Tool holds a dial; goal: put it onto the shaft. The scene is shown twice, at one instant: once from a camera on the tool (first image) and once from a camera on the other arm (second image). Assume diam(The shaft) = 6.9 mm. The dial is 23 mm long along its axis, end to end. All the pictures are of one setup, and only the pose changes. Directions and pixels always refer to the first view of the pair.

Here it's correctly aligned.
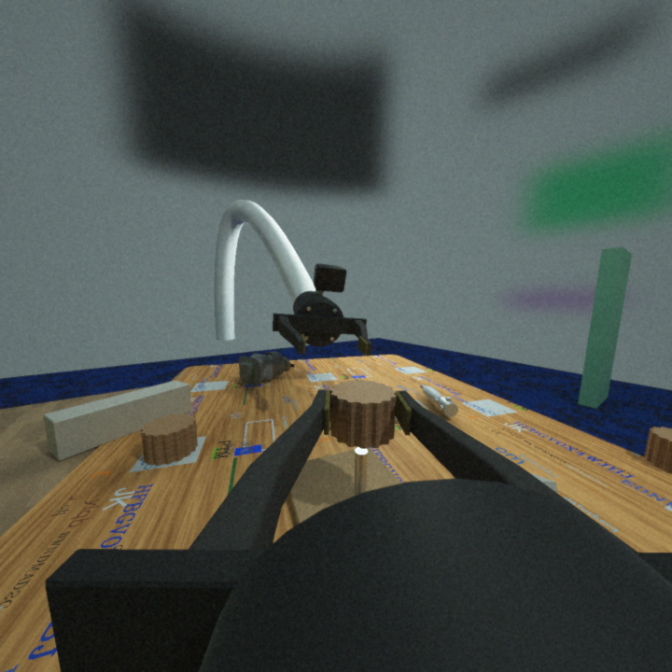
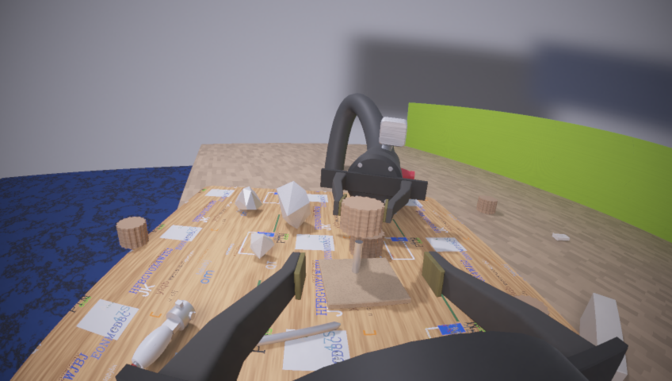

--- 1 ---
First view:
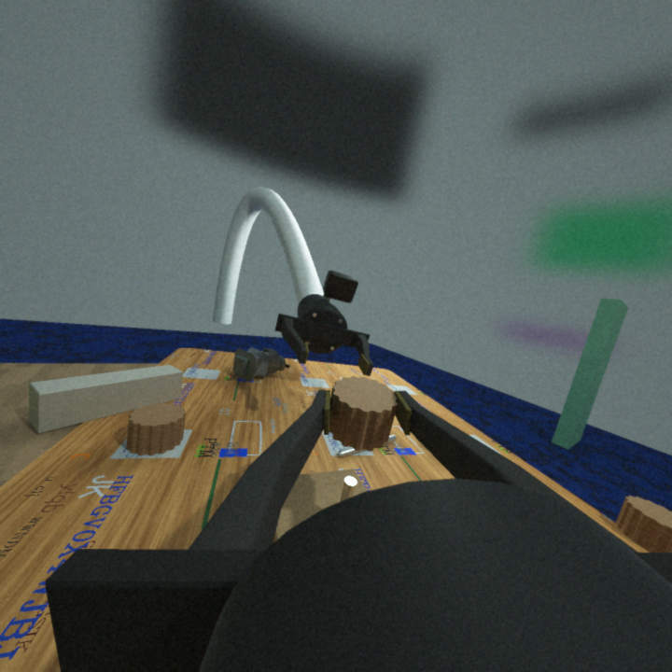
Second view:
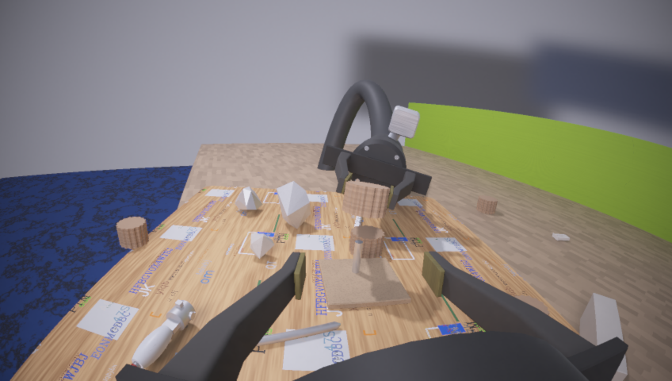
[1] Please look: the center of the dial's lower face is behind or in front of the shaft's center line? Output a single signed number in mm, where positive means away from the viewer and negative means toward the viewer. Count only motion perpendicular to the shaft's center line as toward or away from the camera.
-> 5.2
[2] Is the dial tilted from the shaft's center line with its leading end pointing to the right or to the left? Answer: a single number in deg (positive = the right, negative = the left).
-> 0

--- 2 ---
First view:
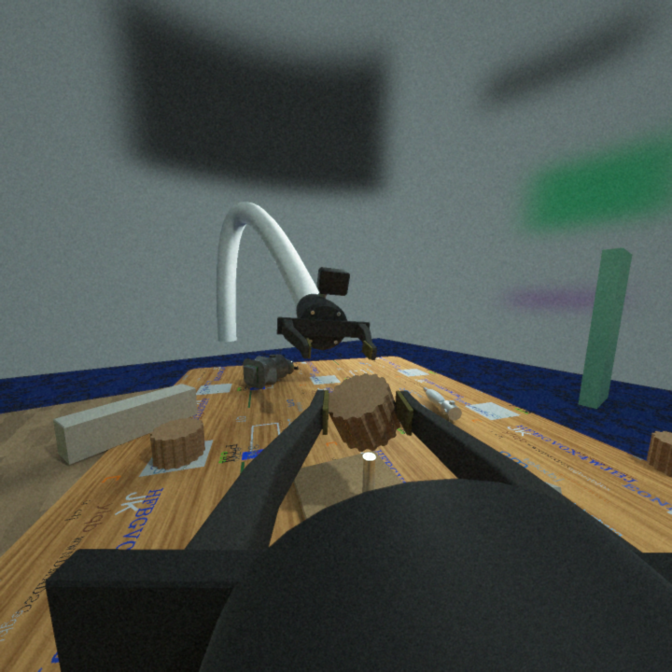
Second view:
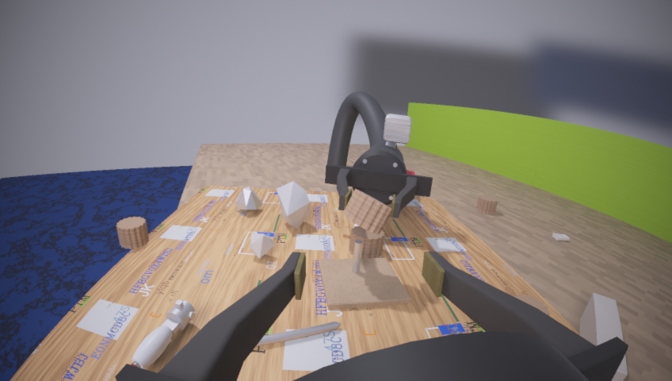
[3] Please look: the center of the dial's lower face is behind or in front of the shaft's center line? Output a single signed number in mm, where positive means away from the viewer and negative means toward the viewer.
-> 2.3
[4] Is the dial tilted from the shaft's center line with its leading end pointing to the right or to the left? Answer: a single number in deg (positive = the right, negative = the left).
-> 19

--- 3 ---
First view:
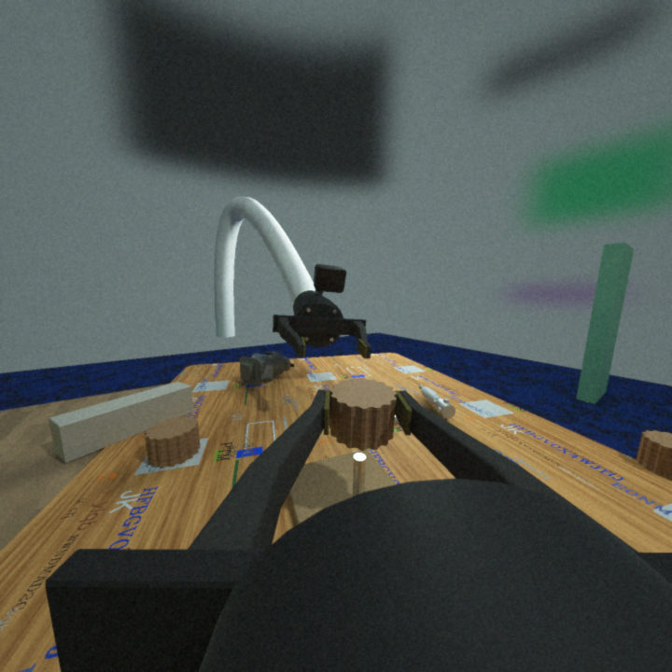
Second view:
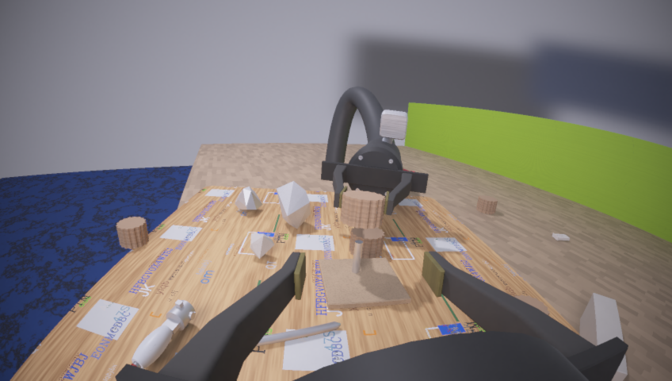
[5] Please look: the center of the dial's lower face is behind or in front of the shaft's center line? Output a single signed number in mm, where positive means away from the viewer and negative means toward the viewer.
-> -1.3
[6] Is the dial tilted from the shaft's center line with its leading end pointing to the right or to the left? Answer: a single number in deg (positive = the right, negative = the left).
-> -1
